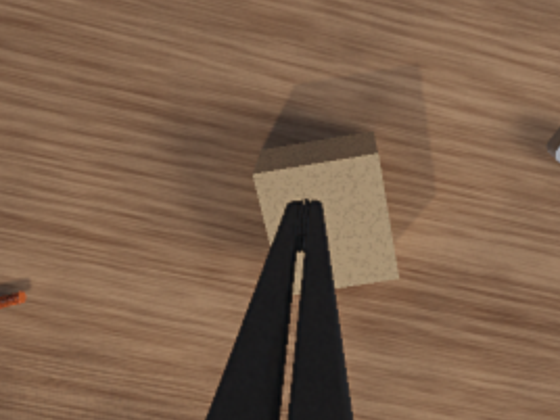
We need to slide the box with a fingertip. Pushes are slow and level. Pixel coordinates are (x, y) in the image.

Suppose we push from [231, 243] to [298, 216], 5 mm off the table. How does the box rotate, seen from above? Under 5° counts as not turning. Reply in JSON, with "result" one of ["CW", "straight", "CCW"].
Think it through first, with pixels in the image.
In the image, it goes mostly right.
The center of mass is at [328, 213]. Projected to the push's height, it's at [328, 204].
The push's line passes through the center of mass.
Pushing right, through the center of mass, slides it with almost no turn.
Answer: {"result": "straight"}
